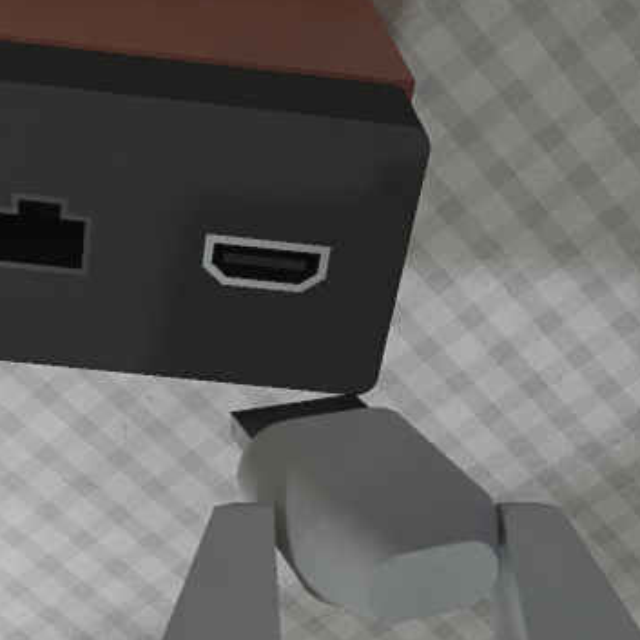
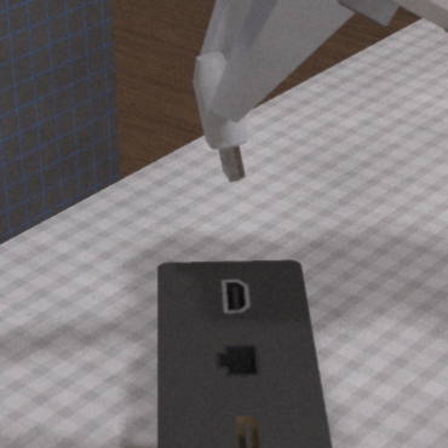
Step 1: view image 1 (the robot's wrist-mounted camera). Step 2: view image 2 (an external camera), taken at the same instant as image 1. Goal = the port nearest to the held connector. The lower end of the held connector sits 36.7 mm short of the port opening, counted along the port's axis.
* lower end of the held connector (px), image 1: (292, 420)
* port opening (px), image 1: (265, 264)
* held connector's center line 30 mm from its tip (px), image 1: (426, 574)
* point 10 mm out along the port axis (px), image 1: (269, 300)
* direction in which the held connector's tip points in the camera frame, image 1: [-0.28, -0.30, 0.91]
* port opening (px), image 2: (235, 296)
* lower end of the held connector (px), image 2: (234, 175)
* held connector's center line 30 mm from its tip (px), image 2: (210, 61)
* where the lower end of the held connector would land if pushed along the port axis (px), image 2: (234, 294)
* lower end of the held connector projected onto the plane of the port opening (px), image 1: (272, 262)
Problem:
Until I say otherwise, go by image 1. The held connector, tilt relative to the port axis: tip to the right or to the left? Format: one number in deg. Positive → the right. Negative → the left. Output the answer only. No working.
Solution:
-18
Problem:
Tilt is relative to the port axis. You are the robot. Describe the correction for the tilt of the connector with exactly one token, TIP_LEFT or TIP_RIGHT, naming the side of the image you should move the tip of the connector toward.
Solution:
TIP_RIGHT
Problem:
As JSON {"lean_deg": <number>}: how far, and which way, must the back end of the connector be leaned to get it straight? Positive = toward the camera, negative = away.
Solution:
{"lean_deg": -7}
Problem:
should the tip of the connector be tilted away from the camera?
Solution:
no
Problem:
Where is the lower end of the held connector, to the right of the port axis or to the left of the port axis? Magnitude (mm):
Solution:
right, 1 mm
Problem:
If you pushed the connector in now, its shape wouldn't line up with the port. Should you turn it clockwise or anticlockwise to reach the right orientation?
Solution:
Turn it clockwise.
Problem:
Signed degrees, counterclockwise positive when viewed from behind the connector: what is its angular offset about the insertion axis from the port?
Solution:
+6
